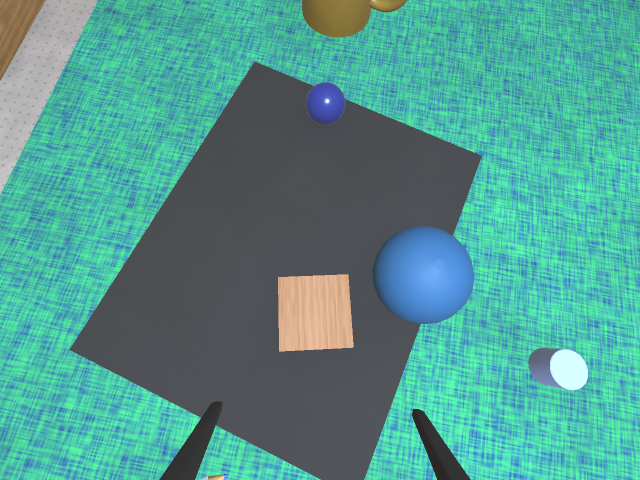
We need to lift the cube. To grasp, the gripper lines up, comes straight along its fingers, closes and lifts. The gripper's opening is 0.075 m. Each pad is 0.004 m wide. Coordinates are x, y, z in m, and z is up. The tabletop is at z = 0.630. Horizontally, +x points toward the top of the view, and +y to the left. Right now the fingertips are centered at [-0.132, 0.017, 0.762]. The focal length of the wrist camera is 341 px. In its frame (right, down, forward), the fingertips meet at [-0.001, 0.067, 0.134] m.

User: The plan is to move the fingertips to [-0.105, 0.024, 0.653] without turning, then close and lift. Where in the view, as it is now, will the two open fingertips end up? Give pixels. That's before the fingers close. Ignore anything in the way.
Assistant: [251, 335] and [354, 340]

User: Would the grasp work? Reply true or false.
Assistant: true

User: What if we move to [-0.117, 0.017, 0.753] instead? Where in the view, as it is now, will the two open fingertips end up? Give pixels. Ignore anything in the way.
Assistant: [229, 362] and [403, 369]

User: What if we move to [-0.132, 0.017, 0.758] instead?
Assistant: [224, 403] and [409, 410]
